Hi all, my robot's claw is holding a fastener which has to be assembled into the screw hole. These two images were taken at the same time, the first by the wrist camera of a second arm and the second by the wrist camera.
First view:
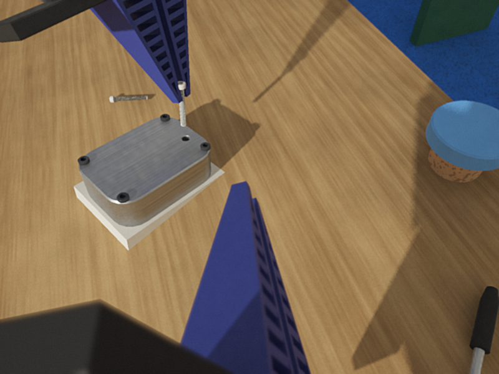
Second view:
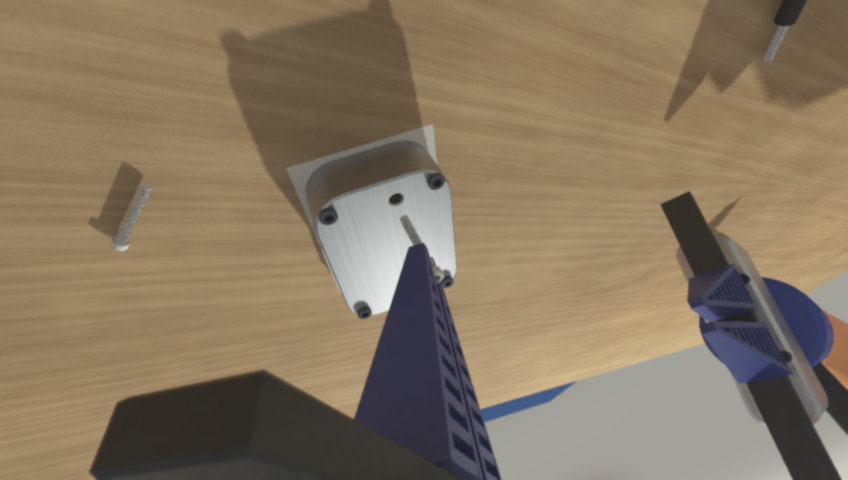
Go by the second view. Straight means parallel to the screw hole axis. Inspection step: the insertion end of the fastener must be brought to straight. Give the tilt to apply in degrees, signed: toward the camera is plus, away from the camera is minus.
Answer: 2°
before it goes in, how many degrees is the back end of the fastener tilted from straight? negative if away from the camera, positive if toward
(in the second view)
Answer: +2°
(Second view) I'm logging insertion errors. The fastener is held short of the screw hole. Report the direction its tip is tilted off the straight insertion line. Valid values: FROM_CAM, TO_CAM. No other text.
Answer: FROM_CAM
